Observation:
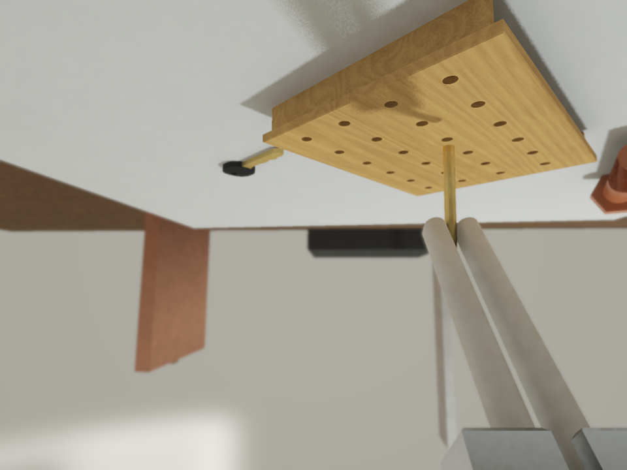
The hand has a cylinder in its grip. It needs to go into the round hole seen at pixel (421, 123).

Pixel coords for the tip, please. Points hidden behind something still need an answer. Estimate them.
(448, 146)
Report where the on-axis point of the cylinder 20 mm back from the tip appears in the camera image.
(449, 199)
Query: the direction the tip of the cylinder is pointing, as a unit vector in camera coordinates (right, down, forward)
[0.03, -0.99, 0.14]
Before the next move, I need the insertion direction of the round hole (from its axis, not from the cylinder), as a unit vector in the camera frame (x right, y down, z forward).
[0.01, -0.99, 0.14]
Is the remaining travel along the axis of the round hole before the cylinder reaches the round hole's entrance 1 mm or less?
no
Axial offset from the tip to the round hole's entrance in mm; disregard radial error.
8.9 mm
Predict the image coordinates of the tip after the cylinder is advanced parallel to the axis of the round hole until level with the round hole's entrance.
(447, 123)
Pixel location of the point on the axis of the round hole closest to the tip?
(422, 146)
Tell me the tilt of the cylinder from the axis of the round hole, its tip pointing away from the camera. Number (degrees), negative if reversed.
0.0
